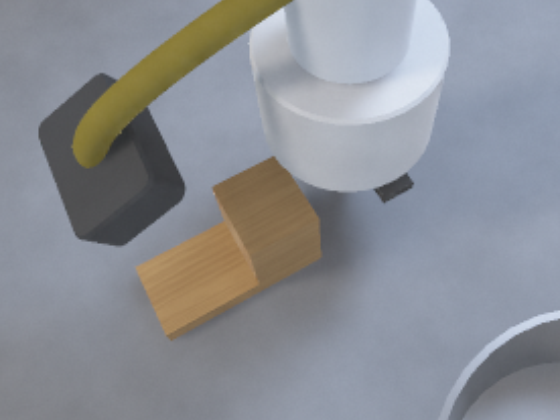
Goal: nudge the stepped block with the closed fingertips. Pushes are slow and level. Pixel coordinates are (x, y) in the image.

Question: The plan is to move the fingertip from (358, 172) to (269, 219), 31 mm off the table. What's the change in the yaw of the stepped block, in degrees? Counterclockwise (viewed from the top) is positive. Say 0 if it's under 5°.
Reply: 0

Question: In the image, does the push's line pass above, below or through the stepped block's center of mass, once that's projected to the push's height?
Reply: Through it

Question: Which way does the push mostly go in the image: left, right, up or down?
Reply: left
